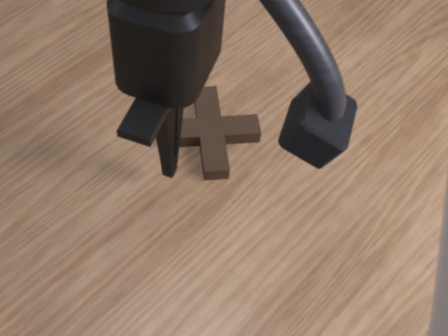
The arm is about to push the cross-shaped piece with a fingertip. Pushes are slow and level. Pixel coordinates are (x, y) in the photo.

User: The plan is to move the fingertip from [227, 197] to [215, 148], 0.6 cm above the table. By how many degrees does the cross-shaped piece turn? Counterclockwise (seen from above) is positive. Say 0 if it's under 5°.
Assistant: 0
